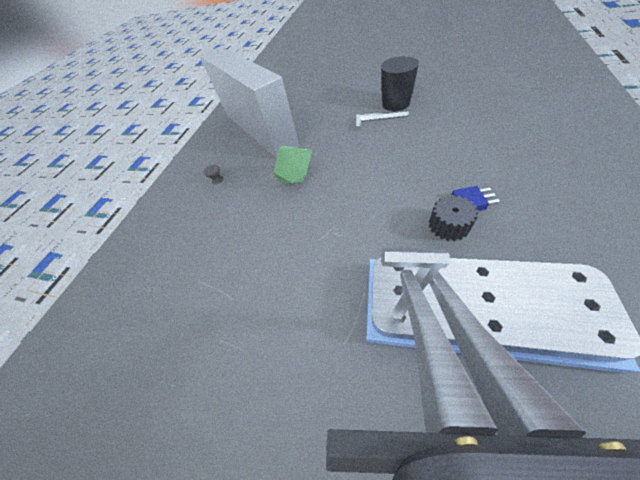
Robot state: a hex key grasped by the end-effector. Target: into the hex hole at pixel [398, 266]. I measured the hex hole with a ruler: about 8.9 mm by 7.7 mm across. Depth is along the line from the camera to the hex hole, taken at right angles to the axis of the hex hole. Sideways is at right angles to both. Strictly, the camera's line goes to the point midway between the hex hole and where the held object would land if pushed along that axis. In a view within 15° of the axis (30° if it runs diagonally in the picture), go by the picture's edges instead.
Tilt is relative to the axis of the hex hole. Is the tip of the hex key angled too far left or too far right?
Too far left
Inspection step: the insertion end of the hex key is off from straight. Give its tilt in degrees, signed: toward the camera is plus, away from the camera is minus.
6°
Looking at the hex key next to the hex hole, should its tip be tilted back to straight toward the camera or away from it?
Its tip should be tilted back away from the camera.
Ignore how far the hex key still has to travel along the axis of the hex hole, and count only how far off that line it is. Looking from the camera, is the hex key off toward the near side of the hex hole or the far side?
Near side
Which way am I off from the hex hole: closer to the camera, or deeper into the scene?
Closer to the camera.
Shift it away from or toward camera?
Away
